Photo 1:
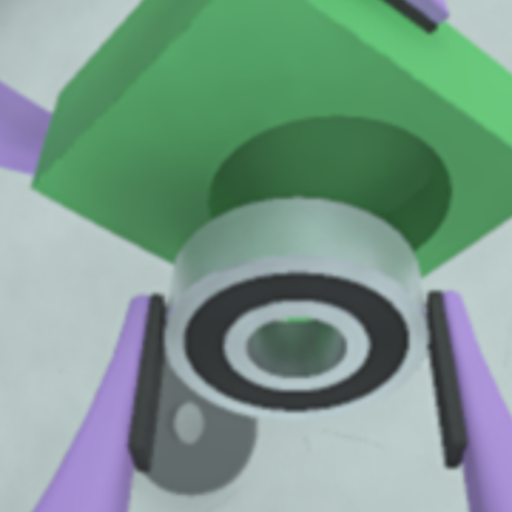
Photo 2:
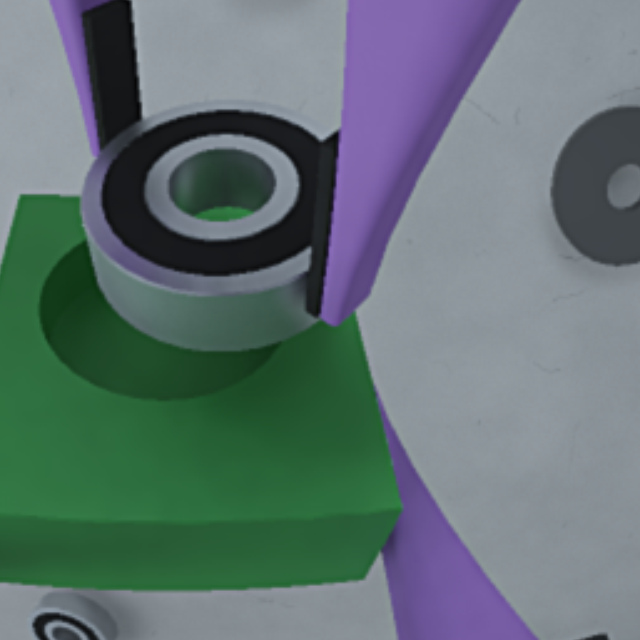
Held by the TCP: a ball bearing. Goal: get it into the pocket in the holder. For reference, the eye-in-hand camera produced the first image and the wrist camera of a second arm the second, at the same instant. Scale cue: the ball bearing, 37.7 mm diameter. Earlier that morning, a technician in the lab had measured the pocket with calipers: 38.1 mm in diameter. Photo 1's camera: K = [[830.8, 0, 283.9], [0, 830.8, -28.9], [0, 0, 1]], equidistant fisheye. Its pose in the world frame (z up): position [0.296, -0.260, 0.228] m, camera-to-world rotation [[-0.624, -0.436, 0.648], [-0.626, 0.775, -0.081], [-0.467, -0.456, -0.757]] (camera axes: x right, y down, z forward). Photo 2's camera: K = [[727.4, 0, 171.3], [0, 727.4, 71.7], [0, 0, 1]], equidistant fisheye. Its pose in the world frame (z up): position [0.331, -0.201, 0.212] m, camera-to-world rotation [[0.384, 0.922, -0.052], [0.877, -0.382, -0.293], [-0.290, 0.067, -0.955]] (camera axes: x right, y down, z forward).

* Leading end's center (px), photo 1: (296, 291)
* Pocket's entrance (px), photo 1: (330, 205)
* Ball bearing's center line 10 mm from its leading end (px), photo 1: (296, 340)
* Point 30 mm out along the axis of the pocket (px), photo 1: (341, 371)
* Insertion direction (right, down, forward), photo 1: [-0.01, -0.53, 0.85]
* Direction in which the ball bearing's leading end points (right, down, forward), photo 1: [0.00, -0.42, 0.91]
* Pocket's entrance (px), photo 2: (164, 299)
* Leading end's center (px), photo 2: (225, 242)
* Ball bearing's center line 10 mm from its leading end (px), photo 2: (222, 191)
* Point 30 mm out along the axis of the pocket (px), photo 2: (162, 135)
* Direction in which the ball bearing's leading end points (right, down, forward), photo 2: [0.09, 0.83, 0.55]
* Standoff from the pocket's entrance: 11.5 mm
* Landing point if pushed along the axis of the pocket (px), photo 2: (221, 298)
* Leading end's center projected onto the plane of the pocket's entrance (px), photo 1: (294, 233)
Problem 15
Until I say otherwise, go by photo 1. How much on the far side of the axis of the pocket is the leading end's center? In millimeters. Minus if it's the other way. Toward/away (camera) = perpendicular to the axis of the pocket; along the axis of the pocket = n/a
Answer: 6.5
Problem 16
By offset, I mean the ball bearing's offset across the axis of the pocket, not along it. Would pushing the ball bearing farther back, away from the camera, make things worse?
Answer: Yes
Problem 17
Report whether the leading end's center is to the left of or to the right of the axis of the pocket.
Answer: Left
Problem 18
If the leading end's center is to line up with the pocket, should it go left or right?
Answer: Right
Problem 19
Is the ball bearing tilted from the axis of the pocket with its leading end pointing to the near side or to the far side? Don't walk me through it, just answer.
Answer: Far side
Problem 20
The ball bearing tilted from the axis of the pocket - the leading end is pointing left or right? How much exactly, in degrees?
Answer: Right, 0.2°
